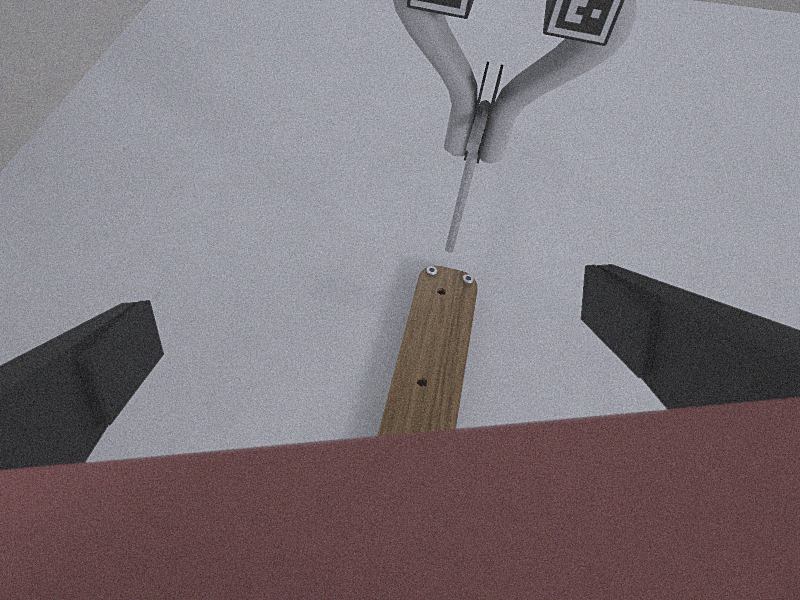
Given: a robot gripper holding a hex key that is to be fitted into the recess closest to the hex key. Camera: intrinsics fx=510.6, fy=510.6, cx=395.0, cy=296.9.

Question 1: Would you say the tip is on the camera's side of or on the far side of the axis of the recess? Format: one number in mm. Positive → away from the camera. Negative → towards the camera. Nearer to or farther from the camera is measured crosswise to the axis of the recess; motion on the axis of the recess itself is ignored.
-1.9
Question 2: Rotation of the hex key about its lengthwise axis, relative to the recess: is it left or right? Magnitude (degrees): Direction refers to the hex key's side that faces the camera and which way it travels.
Can't tell exactly from this view: somewhere between 11° left and 25° right. A closer look or another angle would help.
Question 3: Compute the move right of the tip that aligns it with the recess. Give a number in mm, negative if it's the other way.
1.2
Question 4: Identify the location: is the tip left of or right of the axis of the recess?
Left
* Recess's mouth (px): (441, 291)
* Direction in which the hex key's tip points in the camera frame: [-0.09, 0.62, 0.78]
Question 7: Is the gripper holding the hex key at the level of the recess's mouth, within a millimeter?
No
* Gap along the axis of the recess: 29.9 mm
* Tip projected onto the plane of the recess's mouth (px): (438, 293)
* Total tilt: 0°
